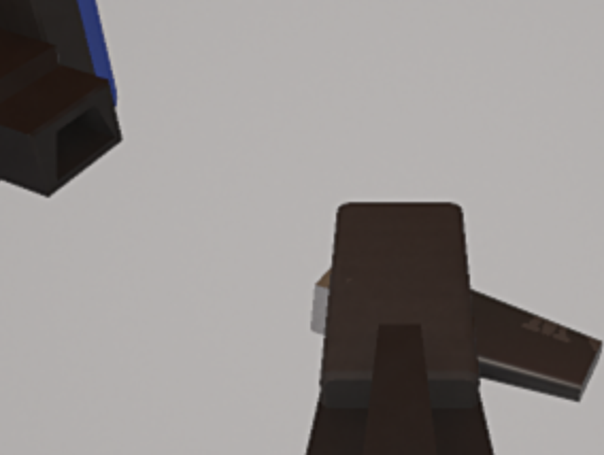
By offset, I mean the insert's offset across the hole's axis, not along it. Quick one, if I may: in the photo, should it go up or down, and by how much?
Up, 6.5 mm
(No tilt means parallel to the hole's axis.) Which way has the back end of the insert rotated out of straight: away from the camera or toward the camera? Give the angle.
Toward the camera, 4°
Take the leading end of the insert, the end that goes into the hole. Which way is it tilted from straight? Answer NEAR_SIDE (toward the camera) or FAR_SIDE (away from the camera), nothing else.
FAR_SIDE
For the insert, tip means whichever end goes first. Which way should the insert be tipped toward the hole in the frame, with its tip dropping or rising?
rising
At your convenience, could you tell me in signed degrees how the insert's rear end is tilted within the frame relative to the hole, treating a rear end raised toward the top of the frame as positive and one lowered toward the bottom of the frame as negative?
+2°
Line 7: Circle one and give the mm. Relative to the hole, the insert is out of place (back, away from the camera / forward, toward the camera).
Back, away from the camera, 2.5 mm
